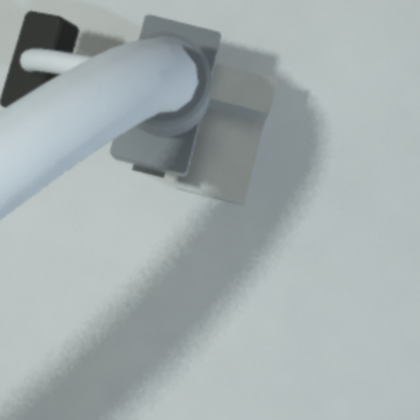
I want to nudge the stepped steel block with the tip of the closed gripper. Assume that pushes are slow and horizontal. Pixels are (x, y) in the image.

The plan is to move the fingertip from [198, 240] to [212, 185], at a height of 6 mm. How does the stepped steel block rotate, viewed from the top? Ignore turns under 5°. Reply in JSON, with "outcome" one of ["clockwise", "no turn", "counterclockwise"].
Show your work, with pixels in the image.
In the image, it goes mostly up.
The center of mass is at [229, 117].
The push's line passes through the center of mass.
Pushing up, through the center of mass, slides it with almost no turn.
Answer: {"outcome": "no turn"}
